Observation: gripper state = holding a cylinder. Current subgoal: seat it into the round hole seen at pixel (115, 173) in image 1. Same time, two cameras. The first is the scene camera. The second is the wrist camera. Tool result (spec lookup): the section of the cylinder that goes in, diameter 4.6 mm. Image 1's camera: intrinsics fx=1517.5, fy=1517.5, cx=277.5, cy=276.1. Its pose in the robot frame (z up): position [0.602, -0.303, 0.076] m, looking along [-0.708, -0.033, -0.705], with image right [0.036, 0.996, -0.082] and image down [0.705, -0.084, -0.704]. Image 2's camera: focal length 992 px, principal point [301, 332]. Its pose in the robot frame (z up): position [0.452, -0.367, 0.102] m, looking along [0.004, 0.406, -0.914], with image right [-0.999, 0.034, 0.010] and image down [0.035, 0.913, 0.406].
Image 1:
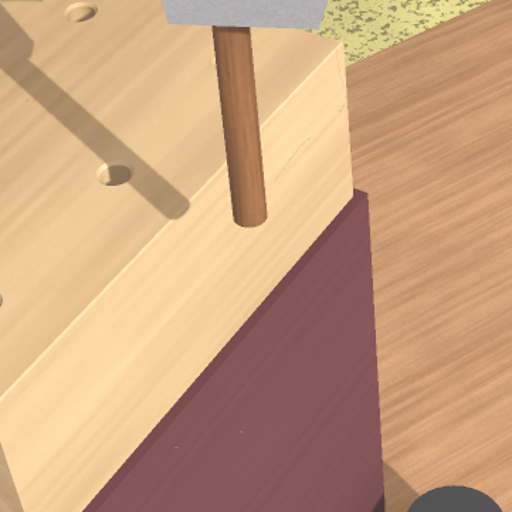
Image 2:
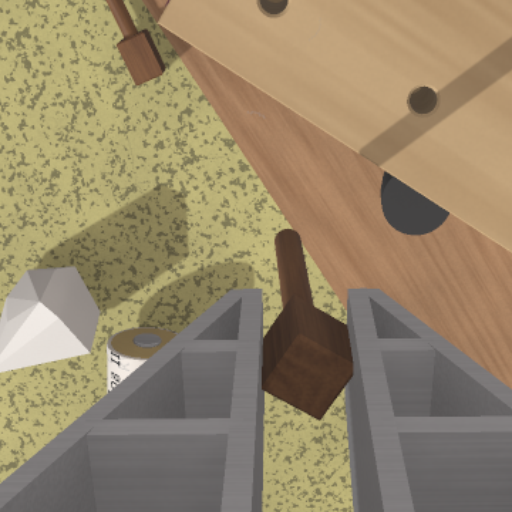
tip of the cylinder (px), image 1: [250, 216]
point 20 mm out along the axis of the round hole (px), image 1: [92, 65]
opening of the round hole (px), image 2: [423, 100]
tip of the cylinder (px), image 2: [287, 241]
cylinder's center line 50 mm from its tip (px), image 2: [309, 375]
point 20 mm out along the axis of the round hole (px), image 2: [439, 125]
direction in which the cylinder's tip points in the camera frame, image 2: [-0.07, -0.42, 0.91]
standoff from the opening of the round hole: 11.1 mm
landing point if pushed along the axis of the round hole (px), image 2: [287, 221]
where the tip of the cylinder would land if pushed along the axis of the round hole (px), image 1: [258, 275]
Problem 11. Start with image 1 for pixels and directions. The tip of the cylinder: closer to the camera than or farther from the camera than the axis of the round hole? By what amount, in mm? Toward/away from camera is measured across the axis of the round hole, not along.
closer, 26.6 mm
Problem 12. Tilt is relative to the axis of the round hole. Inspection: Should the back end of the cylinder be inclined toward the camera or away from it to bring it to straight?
The back end should be inclined 3° toward the camera.
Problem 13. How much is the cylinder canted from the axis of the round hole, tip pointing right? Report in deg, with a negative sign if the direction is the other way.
-1
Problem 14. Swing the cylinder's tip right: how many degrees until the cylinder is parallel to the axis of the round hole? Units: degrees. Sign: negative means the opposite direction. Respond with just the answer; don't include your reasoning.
1
